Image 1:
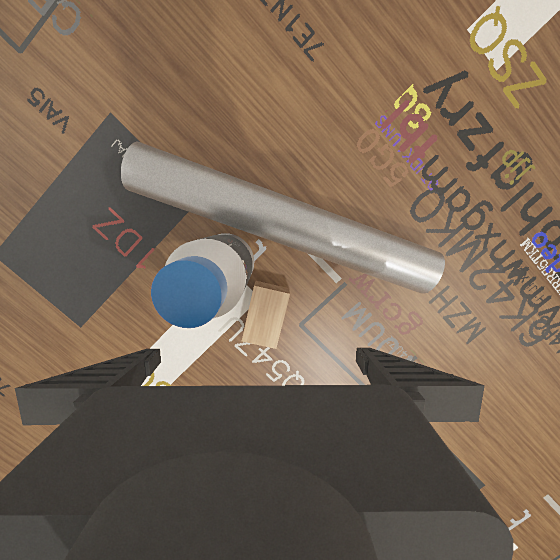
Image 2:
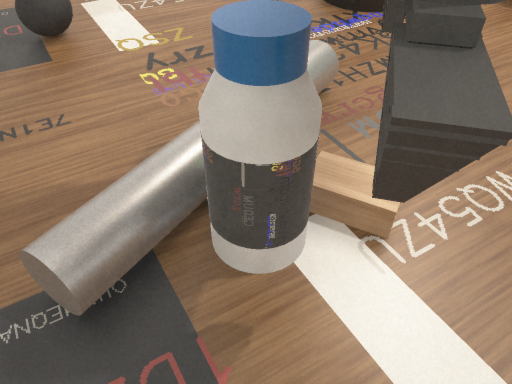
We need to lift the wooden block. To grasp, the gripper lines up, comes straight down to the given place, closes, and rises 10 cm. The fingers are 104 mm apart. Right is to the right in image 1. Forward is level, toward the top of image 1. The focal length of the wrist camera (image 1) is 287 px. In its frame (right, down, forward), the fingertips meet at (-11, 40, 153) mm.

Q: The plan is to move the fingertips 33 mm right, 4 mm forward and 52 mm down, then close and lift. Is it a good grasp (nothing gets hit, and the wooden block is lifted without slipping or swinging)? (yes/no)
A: yes
